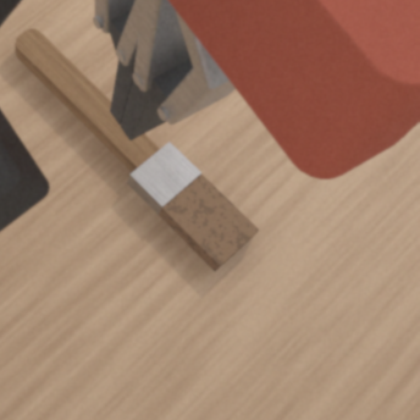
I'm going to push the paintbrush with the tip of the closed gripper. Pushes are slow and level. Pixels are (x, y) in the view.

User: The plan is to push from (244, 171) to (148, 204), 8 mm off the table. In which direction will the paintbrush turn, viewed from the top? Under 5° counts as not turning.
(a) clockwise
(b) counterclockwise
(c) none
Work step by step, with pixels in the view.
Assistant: In the view, it goes mostly left.
The center of mass is at (138, 152).
The push's line passes below the center of mass.
Pushing left, below the center of mass, turns it clockwise.
Answer: a
